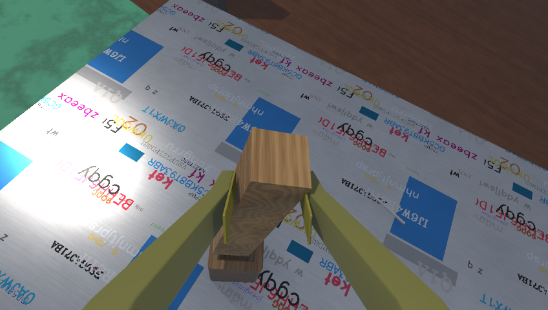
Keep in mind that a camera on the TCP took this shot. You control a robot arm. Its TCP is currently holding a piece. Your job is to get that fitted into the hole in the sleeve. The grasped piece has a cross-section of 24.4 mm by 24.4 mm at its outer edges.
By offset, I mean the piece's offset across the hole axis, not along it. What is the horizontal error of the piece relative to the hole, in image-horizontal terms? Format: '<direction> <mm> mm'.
left 4 mm
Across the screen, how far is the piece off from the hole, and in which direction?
4 mm to the left
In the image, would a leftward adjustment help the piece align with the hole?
No
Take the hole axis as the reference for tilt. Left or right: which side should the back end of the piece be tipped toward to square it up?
Left
